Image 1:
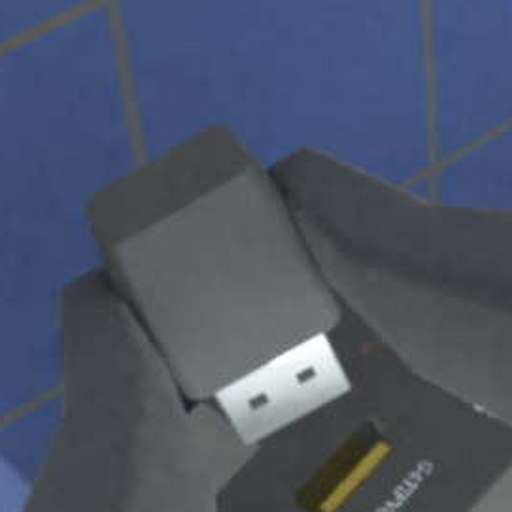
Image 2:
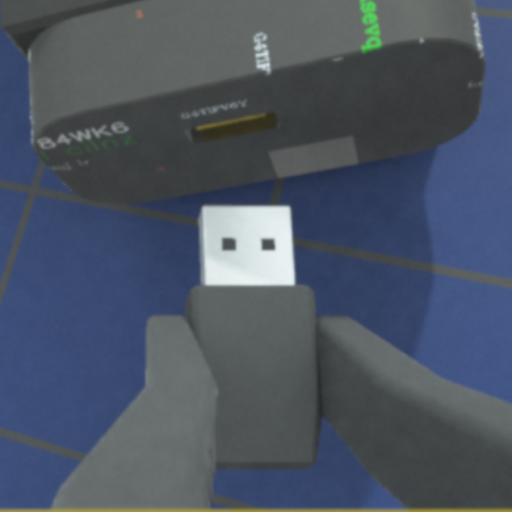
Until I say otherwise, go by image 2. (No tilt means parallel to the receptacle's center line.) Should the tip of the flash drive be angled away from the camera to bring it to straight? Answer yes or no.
no
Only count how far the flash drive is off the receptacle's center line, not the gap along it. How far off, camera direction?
2.5 mm too far from the camera.
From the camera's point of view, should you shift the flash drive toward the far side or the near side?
The near side
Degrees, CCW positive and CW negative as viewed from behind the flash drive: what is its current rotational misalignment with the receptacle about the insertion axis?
-20°
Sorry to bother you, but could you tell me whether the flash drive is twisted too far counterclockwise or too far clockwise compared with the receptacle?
Clockwise
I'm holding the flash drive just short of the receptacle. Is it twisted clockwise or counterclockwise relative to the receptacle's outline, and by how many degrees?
Clockwise, 20 degrees.
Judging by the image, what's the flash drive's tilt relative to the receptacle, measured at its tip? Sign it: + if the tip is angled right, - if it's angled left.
3°
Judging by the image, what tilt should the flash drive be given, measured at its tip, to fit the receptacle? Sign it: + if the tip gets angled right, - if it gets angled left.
-3°
